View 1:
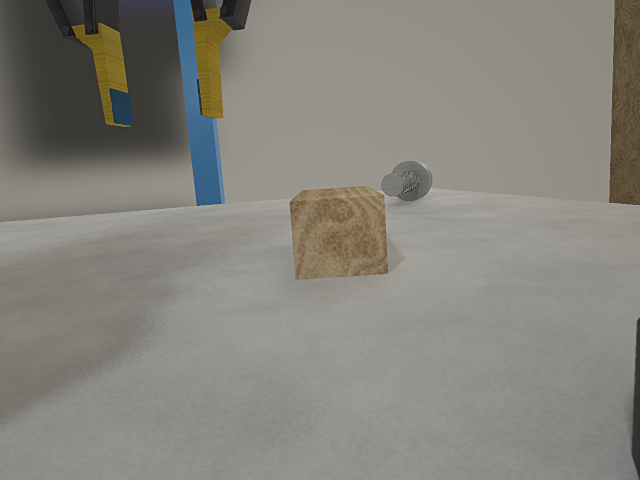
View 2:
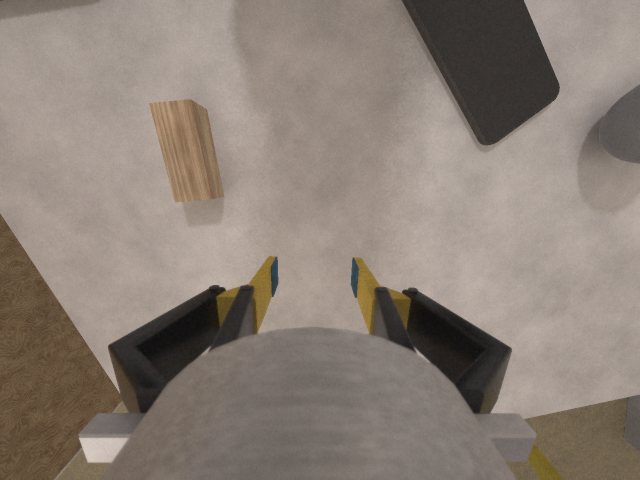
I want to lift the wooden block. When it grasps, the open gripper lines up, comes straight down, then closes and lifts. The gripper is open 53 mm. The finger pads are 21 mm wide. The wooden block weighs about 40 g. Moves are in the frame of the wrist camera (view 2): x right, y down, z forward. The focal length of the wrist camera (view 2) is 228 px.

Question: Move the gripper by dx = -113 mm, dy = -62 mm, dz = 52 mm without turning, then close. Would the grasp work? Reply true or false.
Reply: true
